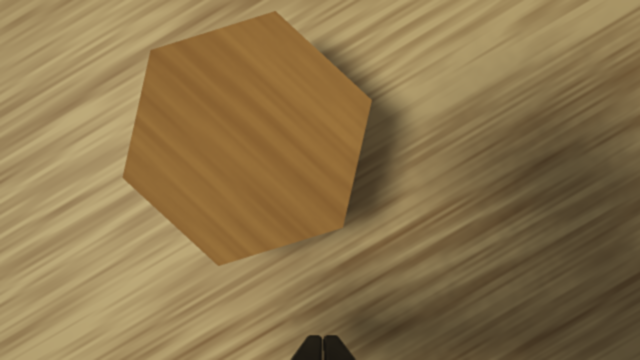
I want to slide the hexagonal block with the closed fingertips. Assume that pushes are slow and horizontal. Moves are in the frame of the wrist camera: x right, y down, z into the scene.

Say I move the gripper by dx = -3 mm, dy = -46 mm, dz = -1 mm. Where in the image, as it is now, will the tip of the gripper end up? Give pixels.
(309, 172)

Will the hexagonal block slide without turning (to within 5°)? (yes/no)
no
